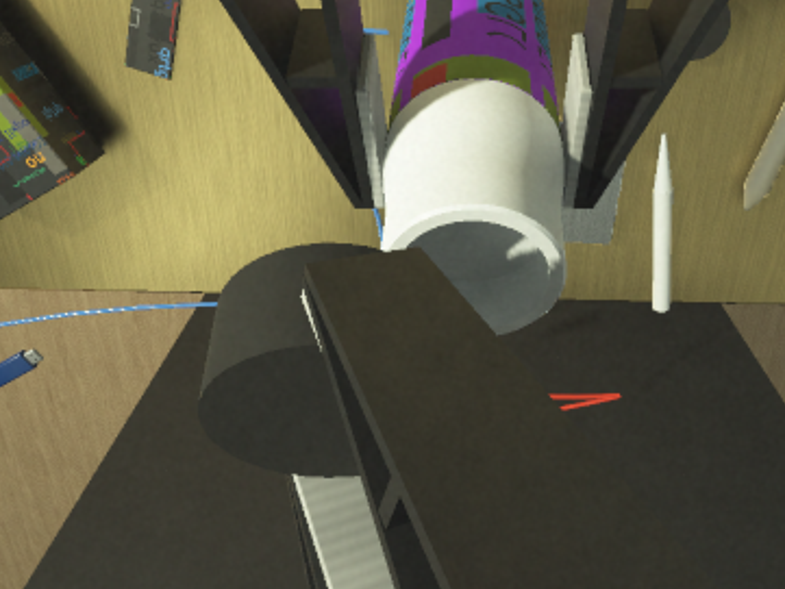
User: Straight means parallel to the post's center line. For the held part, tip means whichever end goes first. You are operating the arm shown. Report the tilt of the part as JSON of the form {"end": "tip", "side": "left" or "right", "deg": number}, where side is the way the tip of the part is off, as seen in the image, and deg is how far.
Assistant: {"end": "tip", "side": "left", "deg": 5}

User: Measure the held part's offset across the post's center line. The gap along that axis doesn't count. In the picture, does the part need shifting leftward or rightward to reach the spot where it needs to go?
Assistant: It needs shifting rightward.

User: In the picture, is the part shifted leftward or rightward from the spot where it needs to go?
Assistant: It's shifted leftward.

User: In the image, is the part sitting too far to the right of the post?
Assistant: No

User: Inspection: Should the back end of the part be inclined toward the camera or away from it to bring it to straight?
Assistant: The back end should be inclined 3° toward the camera.

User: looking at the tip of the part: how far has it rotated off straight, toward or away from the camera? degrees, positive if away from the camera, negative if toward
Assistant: -3°
